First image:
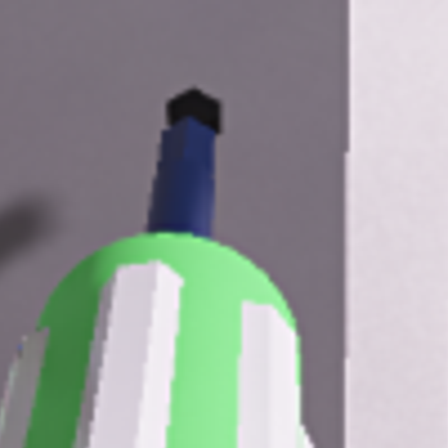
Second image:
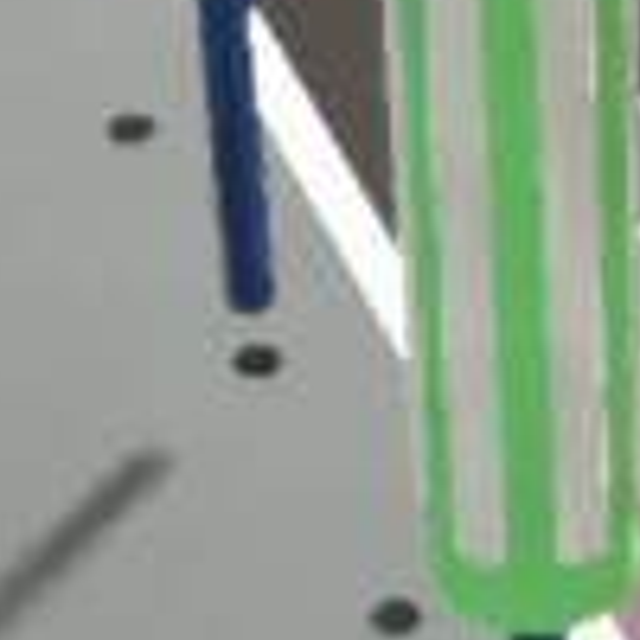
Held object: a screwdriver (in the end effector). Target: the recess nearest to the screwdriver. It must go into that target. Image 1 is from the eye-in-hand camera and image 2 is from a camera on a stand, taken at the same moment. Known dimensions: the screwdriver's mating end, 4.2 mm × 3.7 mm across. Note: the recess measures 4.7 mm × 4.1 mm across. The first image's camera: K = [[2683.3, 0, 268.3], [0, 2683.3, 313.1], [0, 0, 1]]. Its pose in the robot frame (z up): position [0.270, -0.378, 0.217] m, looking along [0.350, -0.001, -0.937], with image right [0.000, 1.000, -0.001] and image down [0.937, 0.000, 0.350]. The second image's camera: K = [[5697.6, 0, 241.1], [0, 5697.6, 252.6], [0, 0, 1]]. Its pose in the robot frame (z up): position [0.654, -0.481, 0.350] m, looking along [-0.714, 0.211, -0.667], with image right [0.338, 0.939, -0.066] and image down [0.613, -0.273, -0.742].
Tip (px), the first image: (188, 144)
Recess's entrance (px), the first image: (193, 117)
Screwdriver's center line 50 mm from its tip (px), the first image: (159, 421)
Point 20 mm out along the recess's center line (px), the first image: (185, 204)
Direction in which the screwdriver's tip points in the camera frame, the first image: [0.00, -0.35, 0.94]
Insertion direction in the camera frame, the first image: [0.00, -0.35, 0.94]
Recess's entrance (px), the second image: (257, 361)
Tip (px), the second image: (250, 302)
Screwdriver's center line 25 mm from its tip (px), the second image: (229, 67)
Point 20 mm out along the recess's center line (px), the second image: (241, 179)
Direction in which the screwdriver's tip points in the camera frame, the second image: [0.07, 0.74, 0.67]
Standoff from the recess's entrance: 6.7 mm
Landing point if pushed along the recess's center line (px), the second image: (255, 362)
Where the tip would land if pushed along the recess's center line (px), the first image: (191, 117)
